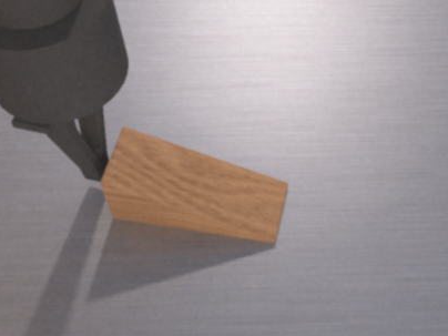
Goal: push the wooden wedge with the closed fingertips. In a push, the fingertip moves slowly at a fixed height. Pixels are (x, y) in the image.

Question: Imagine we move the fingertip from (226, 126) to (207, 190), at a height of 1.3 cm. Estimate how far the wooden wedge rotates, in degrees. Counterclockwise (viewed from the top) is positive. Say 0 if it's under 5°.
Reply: -29
